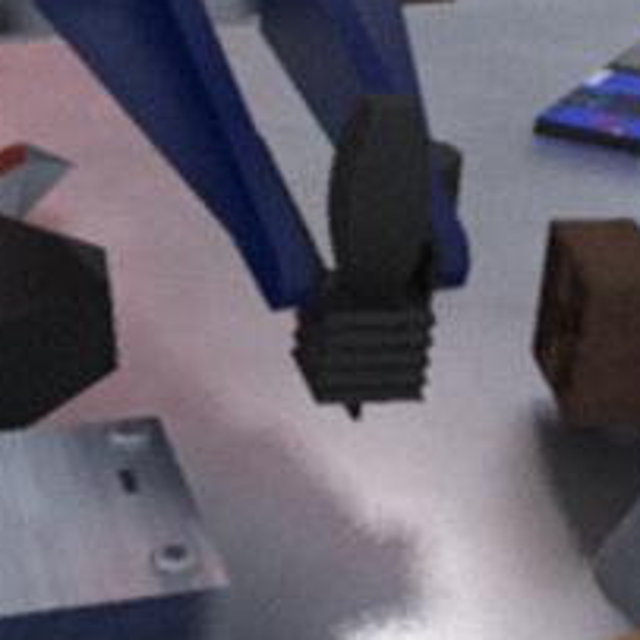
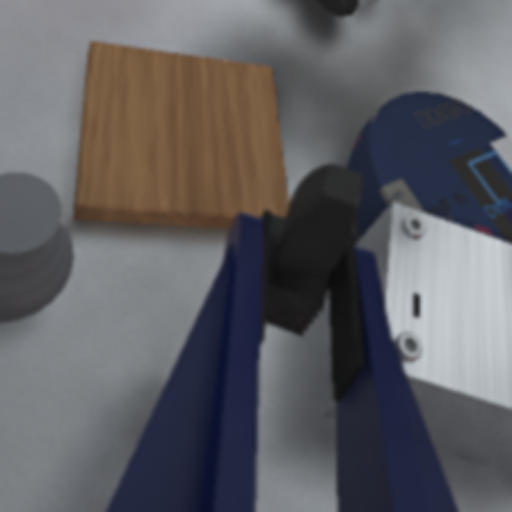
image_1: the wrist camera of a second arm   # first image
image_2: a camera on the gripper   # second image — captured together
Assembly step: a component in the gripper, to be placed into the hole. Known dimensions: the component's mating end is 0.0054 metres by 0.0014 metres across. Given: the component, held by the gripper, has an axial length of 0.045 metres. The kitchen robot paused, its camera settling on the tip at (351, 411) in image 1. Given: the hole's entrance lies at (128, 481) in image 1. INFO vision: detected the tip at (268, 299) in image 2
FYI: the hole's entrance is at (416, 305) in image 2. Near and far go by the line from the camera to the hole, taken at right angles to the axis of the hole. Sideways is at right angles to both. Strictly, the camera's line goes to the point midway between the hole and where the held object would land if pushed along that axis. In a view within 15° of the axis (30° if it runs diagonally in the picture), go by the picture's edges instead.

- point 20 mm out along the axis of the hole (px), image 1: (126, 345)
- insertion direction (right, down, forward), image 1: [0.00, 0.85, 0.52]
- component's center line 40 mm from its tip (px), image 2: (333, 198)
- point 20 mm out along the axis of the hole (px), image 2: (461, 265)
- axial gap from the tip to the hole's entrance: 1 mm
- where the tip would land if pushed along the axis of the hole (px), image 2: (267, 300)
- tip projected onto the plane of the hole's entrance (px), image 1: (351, 415)

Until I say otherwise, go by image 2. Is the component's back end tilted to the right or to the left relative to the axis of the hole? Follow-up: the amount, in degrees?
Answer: left, 2 degrees

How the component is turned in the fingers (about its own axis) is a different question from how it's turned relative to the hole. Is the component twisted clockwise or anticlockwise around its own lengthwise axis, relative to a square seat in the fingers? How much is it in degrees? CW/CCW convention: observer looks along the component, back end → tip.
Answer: Hard to tell from this view: probably between 15 degrees clockwise and 13 degrees anticlockwise. A closer look or another angle would help.

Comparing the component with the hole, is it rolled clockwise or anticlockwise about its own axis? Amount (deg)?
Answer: Hard to tell from this view: somewhere between 18 degrees clockwise and 10 degrees anticlockwise. I'd look again from closer, or from another side.

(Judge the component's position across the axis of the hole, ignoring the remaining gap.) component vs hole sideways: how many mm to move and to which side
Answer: 23 mm, right

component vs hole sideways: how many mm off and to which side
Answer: 23 mm, left

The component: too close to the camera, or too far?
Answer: Too close

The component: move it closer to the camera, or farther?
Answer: Farther
